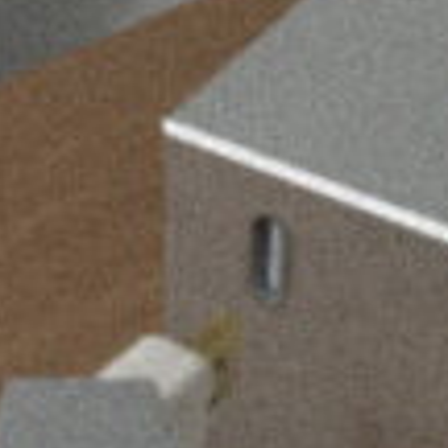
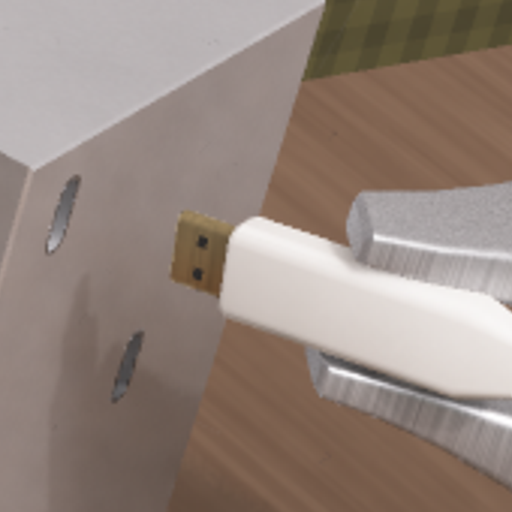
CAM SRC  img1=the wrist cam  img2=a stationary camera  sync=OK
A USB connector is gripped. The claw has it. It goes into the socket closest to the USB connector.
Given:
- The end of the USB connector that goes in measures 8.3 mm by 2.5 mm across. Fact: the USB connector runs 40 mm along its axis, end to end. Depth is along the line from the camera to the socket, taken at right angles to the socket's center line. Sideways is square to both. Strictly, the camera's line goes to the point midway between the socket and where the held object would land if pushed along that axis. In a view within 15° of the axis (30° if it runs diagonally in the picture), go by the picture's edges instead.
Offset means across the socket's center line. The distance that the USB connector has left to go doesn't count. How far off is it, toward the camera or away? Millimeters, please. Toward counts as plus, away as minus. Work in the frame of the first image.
+3 mm
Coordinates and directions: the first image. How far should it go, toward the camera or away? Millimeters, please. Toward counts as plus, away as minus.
-3 mm
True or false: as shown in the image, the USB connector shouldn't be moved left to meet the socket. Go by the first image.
False
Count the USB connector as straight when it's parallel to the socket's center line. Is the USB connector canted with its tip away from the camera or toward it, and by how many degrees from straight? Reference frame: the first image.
Tip away from the camera, 8.1°
